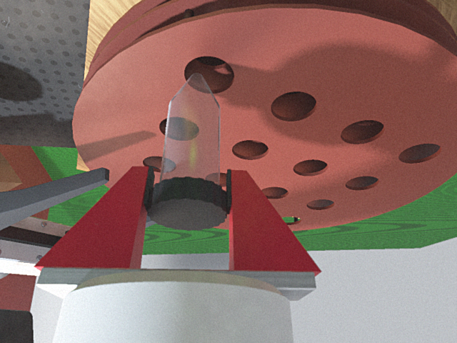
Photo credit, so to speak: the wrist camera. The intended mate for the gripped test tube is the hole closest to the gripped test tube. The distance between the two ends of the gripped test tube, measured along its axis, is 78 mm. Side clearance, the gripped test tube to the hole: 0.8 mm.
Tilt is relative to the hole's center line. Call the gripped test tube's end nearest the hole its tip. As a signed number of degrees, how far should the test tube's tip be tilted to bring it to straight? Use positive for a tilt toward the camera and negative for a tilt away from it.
+3°
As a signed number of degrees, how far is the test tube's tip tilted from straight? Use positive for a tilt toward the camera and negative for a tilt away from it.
-3°
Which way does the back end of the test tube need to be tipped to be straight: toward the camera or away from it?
The back end needs to be tipped away from the camera.
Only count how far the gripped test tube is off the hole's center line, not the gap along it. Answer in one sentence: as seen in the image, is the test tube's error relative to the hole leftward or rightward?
Its error is leftward.
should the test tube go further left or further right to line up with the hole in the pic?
further right
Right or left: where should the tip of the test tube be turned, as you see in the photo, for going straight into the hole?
right
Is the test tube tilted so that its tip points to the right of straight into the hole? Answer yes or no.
no
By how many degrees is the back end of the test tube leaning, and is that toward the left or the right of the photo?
2°, toward the right.
